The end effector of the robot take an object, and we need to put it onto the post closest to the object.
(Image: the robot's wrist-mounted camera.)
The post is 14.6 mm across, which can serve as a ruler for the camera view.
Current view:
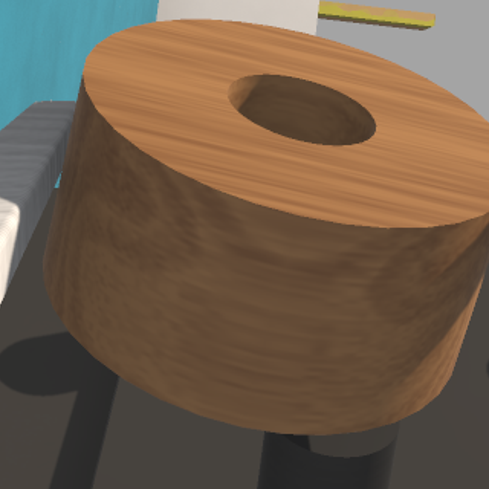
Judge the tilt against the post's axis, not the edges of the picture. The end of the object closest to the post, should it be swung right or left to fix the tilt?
It should be swung right.
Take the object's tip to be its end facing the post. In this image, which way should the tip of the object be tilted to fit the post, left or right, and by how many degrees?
Right, 7 degrees
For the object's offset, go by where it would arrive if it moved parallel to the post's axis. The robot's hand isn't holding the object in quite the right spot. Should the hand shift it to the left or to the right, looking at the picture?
It should shift it to the right.
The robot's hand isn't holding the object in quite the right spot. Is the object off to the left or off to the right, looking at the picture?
It's off to the left.
